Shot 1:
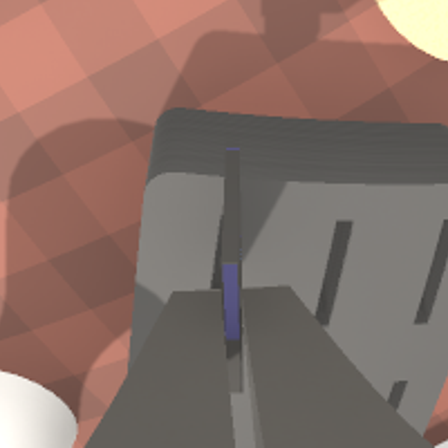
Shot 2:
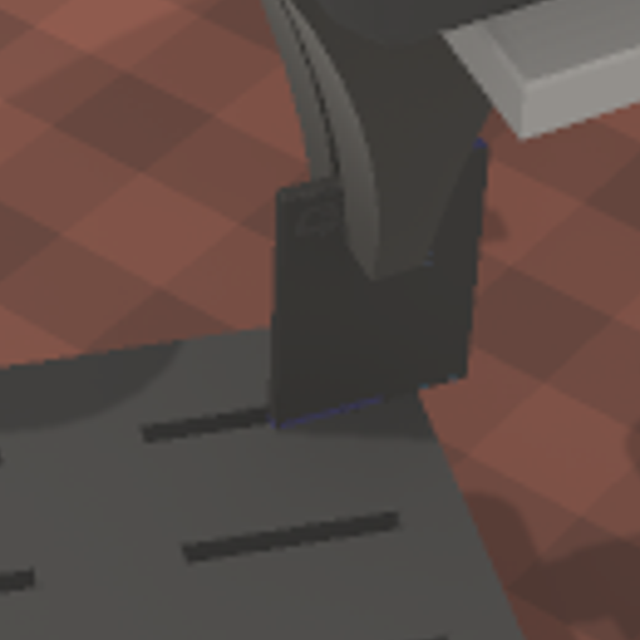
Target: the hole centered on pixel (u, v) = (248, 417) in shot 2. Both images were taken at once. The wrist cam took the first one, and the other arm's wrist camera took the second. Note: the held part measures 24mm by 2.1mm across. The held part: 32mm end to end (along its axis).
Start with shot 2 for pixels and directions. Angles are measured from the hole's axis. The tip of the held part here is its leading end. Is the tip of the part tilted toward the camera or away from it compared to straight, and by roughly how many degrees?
Toward the camera, 2°
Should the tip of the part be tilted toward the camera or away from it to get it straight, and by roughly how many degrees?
Away from the camera, 2°
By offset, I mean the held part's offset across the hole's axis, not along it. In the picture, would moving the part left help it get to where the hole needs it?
Yes
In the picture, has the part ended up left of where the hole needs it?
No
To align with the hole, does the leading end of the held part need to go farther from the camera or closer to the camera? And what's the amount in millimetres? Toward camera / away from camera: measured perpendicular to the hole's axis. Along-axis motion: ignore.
closer, 4 mm
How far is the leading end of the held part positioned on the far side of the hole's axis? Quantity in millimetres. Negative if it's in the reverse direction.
4
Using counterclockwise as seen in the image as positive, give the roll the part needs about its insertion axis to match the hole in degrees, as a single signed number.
-8
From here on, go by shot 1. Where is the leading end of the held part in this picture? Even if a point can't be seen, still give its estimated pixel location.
(234, 209)
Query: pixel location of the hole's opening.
(221, 272)
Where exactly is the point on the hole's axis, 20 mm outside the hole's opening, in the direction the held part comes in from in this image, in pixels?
(225, 346)
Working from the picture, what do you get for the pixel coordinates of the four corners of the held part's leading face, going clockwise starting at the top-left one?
(225, 147), (239, 147), (242, 264), (229, 265)
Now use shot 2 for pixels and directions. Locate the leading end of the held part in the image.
(367, 399)
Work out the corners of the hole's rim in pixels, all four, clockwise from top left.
(140, 425), (349, 392), (356, 409), (146, 441)
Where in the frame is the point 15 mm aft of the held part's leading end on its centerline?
(375, 295)
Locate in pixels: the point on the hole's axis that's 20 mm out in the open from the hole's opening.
(257, 281)
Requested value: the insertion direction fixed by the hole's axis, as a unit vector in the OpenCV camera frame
[0.02, 0.62, 0.78]
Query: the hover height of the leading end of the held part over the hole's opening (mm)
0 mm
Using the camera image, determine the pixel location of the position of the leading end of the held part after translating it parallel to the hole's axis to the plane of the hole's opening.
(367, 401)
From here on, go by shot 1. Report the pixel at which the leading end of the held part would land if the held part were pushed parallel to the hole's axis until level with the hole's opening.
(234, 208)
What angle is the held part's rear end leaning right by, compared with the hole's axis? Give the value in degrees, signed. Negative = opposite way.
-3
